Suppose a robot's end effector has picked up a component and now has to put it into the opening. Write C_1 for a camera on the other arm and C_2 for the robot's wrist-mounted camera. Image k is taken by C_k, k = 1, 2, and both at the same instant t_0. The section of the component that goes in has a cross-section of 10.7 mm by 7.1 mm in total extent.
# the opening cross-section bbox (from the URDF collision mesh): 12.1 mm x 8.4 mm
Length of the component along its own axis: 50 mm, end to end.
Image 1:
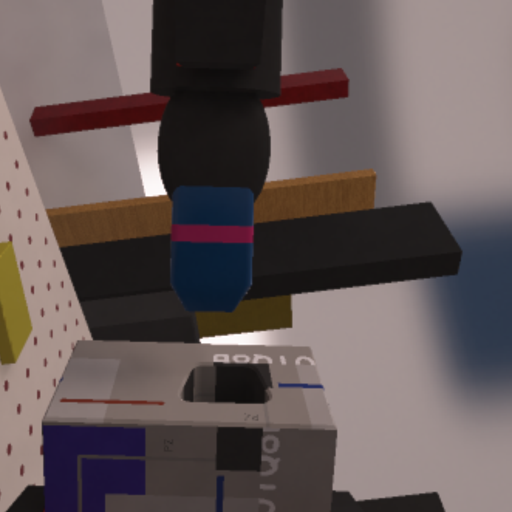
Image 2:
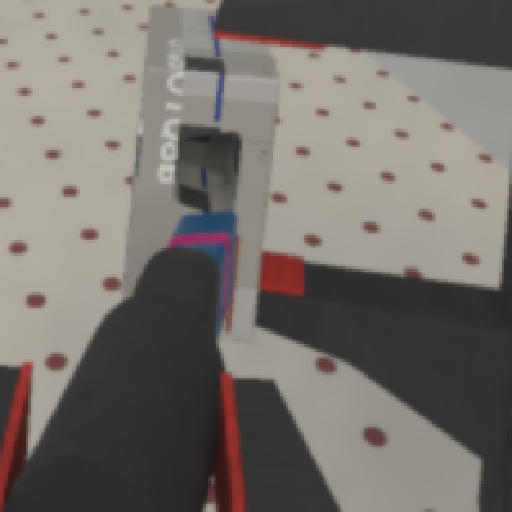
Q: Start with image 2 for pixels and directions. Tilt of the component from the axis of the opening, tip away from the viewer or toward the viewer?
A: away
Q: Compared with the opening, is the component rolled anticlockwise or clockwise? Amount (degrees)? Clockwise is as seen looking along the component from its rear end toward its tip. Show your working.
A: Across its tip, its midline runs from (194, 232) to (228, 238)
Matched to the opening, that would run from (194, 232) to (228, 239)
So it's rolled about 2° anticlockwise
Answer: anticlockwise, 2°
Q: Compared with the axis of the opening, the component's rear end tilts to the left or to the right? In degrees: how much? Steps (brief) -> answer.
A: Tip at (211, 235)
30 mm back along its center line: (152, 394)
If it were straight, that would be at (227, 407)
The difference has a component of 73.8 px to the left
At about 10.97 px/mm, that's 73.8 / 10.97 = 6.7 mm
Its rear end leans asin(6.7 / 30) = 13° that way, so its tip points to the right
Answer: left, 13°
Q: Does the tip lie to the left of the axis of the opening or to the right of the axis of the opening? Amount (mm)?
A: left, 0.3 mm
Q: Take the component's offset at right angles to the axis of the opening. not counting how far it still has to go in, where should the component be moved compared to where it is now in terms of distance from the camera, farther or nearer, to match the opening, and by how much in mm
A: nearer, 2.4 mm
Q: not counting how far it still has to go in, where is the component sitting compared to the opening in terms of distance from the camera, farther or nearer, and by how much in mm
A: farther, 2.4 mm
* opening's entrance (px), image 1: (224, 381)
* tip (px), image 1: (209, 307)
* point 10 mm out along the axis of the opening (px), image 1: (226, 316)
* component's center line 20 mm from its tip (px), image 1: (213, 160)
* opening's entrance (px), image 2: (207, 175)
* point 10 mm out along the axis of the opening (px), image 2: (211, 211)
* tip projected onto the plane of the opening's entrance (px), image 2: (207, 192)
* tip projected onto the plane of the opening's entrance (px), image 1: (206, 381)
